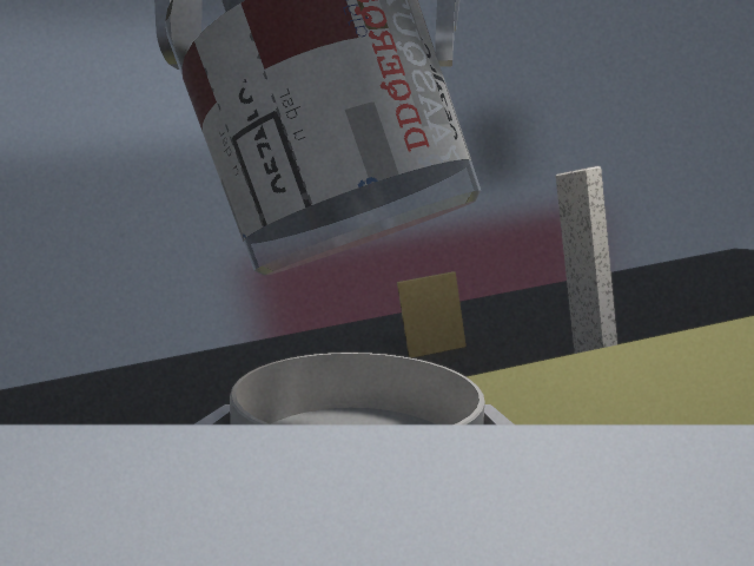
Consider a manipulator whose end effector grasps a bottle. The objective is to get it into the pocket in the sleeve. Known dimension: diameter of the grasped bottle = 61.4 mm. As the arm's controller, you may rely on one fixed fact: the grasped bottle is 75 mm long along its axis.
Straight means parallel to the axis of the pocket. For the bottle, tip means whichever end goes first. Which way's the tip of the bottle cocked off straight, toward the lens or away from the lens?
Toward

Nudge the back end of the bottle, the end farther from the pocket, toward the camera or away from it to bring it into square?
Toward the camera

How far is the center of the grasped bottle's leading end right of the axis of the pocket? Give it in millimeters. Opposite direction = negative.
2

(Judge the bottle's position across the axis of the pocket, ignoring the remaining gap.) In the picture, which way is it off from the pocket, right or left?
right

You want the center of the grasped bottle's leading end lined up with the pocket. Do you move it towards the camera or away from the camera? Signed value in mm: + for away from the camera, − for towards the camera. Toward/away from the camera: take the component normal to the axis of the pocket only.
-3

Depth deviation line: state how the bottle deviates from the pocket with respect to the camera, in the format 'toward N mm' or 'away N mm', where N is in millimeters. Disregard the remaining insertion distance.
away 3 mm

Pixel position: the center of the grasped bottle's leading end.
x=370, y=239

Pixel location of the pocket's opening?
x=358, y=385

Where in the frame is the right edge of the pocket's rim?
x=476, y=389

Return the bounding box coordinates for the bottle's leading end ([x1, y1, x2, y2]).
[265, 201, 475, 275]

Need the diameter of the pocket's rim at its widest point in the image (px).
242

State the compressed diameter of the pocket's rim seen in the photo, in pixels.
85

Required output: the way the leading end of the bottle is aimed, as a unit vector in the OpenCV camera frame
[0.33, 0.94, 0.07]

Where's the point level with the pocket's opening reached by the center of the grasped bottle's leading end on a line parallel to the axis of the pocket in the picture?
x=365, y=382
